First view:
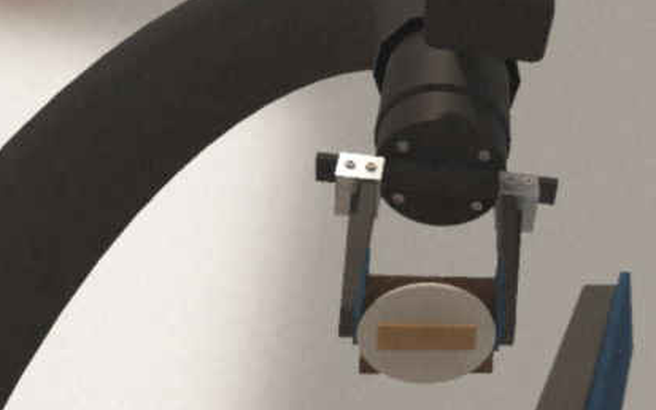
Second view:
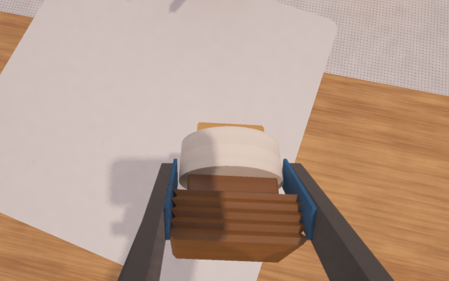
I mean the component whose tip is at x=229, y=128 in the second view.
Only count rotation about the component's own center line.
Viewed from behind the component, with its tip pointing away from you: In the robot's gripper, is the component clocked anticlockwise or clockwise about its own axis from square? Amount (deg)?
3 degrees clockwise
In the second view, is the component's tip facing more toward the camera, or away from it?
Away
